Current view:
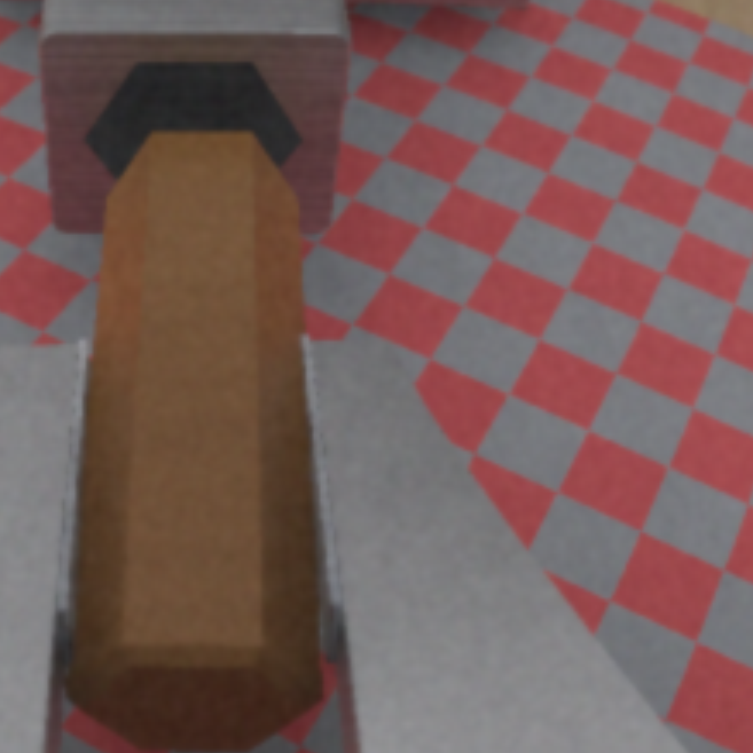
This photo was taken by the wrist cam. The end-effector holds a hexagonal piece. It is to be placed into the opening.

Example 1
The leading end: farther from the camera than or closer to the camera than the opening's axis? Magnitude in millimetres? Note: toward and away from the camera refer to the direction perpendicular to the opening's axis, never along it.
3 mm farther

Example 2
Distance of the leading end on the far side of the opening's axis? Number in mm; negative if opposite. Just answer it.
3

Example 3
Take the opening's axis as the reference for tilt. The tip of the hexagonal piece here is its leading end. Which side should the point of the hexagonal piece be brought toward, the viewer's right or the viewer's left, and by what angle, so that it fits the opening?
The viewer's left, 2°

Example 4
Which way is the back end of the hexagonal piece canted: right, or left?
It's canted left.

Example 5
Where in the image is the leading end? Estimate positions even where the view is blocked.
(202, 190)

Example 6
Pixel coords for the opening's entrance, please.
(193, 139)

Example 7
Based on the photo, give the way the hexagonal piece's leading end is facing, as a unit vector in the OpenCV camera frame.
[0.00, -0.78, 0.63]

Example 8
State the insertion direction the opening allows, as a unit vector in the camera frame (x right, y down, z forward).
[-0.03, -0.78, 0.63]

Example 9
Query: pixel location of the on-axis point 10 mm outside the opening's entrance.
(194, 212)

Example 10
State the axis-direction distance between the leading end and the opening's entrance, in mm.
3

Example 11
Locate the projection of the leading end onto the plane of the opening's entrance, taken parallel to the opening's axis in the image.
(202, 168)

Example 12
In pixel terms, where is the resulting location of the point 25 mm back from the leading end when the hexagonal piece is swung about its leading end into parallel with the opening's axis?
(207, 401)

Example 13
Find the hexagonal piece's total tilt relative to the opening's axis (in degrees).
2
